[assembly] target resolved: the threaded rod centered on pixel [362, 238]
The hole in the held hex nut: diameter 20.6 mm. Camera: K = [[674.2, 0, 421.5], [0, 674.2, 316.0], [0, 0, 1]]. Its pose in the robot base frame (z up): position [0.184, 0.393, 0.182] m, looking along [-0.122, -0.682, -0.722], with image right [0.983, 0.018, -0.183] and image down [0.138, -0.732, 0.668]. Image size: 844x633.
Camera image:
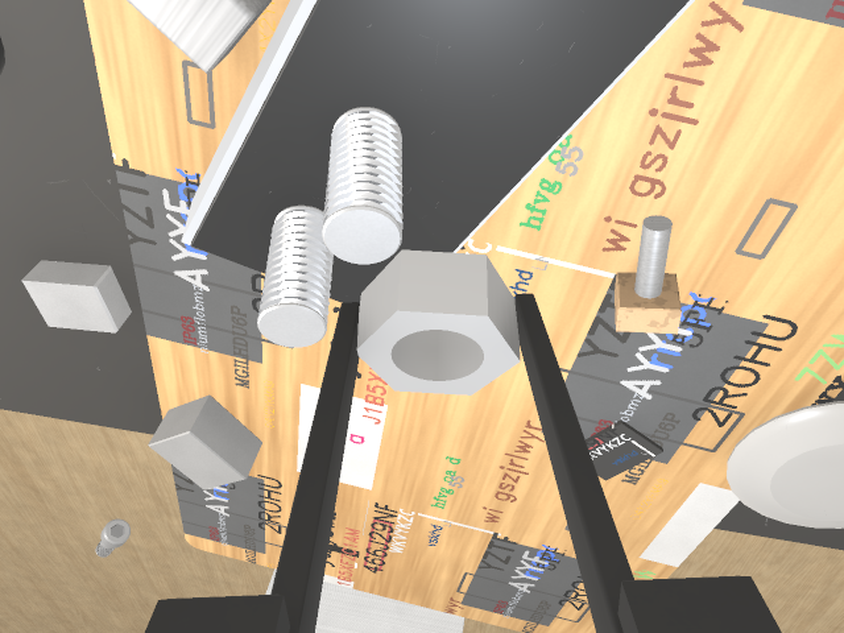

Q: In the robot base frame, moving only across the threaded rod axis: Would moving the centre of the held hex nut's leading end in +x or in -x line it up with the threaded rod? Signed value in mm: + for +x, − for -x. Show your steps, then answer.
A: Move right ≈ -18.3 mm, along [0.98, 0.00, -0.21]
Move away from the camera ≈ -6.7 mm, along [-0.03, -0.99, -0.13]
x: -18.3 × 0.98 + -6.7 × -0.03 = -17.7 mm
Final answer: -17.7
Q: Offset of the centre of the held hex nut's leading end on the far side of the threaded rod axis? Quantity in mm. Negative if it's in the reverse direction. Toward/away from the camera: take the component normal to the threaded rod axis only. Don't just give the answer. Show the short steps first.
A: Leading end at x=439, y=296, threaded rod at x=362, y=238
Gap along the axis ≈ 12.9 mm
Pushed straight on, it lands at x=437, y=257
Its miss has a component of 19.6 px away from the camera
Scale that way ≈ 2.91 px/mm
Offset = 19.6 / 2.91 = 6.7 mm
Final answer: 6.7
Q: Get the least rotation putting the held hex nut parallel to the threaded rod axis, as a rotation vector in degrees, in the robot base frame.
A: [-3, 4, 1]
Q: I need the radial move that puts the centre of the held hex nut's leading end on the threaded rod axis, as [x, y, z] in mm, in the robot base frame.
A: [-17.7, 6.7, 4.7]
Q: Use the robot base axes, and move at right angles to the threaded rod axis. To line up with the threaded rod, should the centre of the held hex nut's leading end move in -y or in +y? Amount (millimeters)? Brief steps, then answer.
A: Move right ≈ -18.3 mm, along [0.98, 0.00, -0.21]
Move away from the camera ≈ -6.7 mm, along [-0.03, -0.99, -0.13]
y: -18.3 × 0.0 + -6.7 × -0.99 = 6.6 mm
Final answer: +y, 6.6 mm
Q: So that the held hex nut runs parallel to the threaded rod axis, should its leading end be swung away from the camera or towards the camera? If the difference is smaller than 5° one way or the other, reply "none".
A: none
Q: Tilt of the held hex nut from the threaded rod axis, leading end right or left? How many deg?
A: right, 4°
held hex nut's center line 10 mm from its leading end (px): x=438, y=331
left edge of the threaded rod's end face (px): x=324, y=238
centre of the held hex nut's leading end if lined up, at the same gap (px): x=360, y=277
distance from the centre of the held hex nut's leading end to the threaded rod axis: 19.5 mm
